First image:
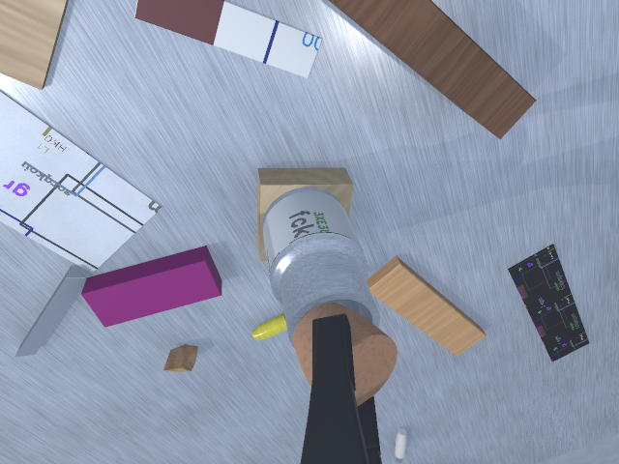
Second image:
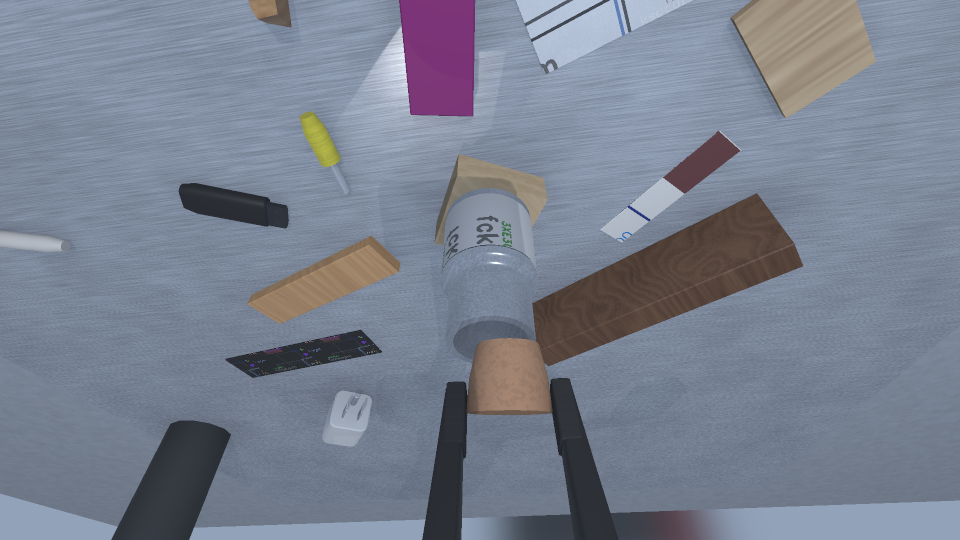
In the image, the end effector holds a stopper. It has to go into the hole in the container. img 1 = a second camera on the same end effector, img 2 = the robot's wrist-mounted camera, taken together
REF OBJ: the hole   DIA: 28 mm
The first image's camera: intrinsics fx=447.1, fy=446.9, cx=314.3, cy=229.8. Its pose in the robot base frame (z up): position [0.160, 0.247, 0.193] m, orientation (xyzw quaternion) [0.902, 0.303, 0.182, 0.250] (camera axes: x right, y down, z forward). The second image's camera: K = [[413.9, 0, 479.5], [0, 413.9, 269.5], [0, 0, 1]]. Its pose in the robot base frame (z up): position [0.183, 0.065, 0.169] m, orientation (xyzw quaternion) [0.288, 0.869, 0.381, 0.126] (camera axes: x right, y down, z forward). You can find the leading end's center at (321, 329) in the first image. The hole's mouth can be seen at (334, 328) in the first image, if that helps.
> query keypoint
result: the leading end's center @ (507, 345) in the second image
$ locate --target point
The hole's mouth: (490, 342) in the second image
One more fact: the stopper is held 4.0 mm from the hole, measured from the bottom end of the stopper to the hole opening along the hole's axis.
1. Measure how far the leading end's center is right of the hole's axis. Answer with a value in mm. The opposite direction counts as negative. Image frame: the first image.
-4.7

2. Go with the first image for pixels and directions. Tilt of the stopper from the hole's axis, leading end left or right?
left

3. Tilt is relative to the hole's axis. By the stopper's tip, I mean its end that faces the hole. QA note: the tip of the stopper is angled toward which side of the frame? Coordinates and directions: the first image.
Left

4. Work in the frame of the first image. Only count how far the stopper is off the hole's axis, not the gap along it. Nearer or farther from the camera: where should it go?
farther

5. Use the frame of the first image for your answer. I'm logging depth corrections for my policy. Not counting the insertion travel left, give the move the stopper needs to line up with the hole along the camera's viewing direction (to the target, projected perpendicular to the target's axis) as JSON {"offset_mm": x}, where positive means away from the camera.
{"offset_mm": 5.7}

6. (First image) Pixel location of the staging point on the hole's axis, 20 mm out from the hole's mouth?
(348, 374)

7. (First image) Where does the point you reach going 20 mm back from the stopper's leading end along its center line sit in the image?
(354, 367)

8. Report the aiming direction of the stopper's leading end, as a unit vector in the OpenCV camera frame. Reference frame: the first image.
[-0.50, -0.43, 0.75]

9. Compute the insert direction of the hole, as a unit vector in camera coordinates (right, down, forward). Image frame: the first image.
[-0.18, -0.56, 0.81]

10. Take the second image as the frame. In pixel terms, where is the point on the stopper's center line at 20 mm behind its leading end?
(509, 403)

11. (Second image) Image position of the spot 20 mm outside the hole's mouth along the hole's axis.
(491, 392)

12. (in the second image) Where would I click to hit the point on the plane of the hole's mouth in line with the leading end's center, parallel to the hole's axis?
(507, 335)

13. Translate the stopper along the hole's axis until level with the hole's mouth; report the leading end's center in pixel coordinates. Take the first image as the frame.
(319, 321)
